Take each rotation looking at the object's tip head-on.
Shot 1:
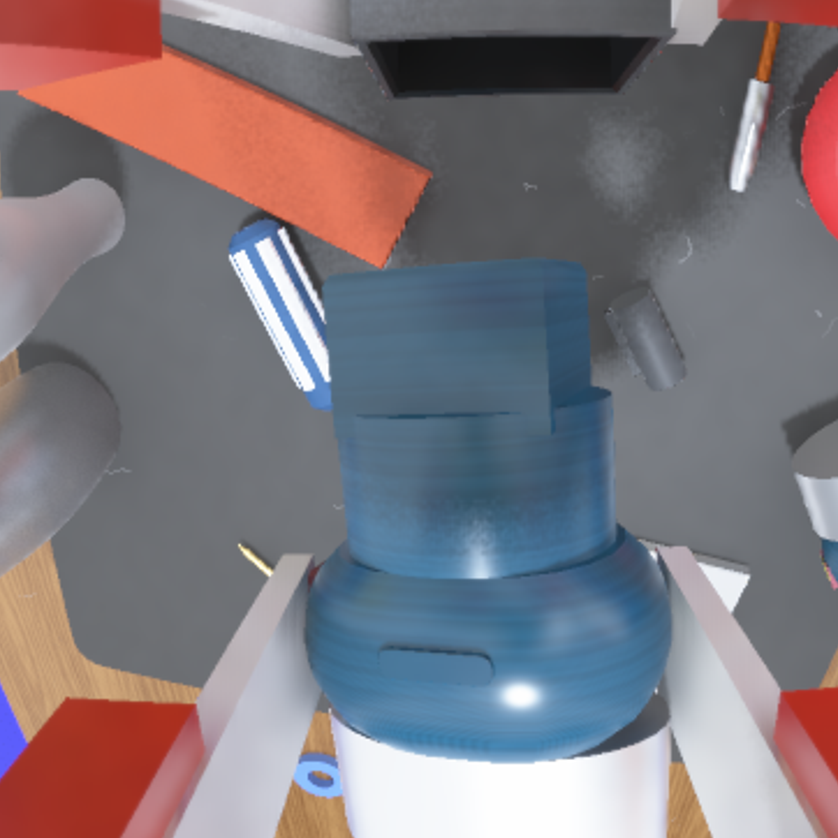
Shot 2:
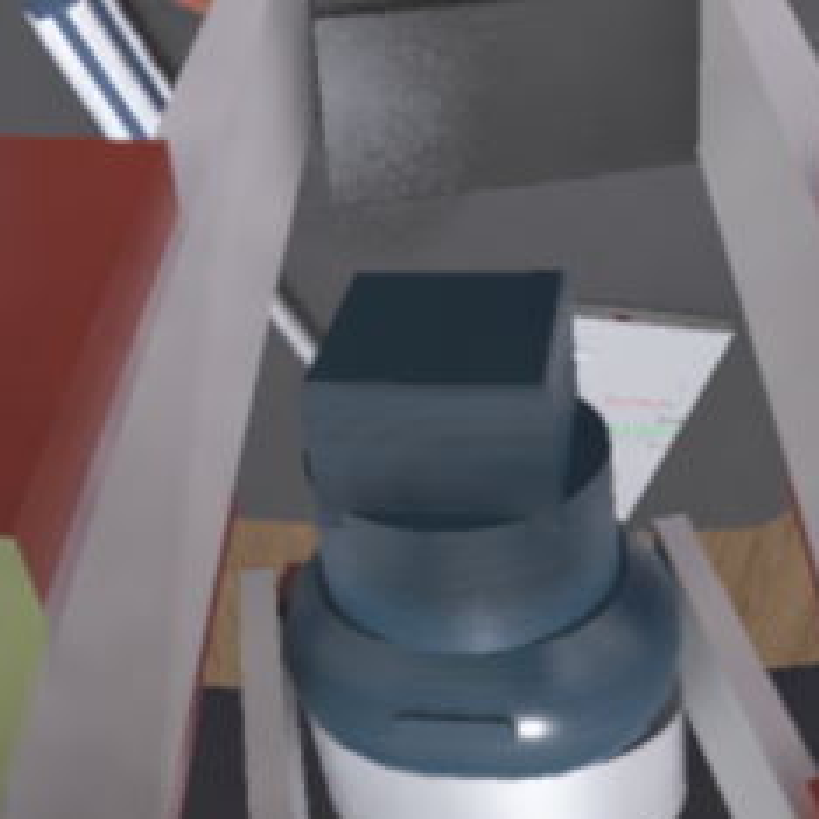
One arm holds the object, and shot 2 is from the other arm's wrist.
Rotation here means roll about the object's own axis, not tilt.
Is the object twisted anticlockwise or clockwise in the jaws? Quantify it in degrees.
Clockwise, 17°
